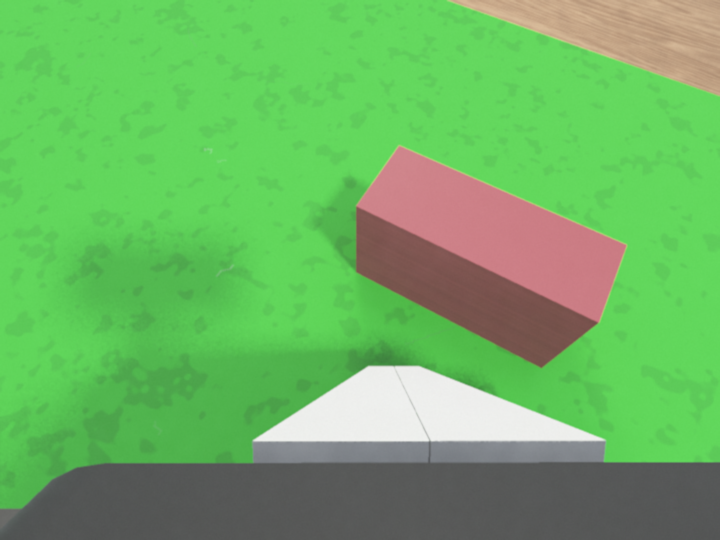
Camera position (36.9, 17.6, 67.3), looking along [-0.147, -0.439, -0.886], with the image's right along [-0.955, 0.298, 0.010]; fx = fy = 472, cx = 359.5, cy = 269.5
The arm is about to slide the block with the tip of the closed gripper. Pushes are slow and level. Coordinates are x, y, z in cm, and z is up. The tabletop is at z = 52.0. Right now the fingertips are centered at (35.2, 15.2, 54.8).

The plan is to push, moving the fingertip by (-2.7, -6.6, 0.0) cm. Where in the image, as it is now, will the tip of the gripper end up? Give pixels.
(405, 180)

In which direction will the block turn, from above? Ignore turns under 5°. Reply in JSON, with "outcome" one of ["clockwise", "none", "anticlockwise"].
{"outcome": "clockwise"}

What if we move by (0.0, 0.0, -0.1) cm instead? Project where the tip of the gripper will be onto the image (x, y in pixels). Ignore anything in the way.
(392, 398)

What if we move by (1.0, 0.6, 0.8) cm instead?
(362, 427)

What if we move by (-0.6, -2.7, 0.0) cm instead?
(381, 299)

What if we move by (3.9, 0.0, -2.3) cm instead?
(260, 455)

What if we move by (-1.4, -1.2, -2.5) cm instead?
(416, 366)

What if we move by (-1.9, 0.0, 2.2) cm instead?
(481, 350)
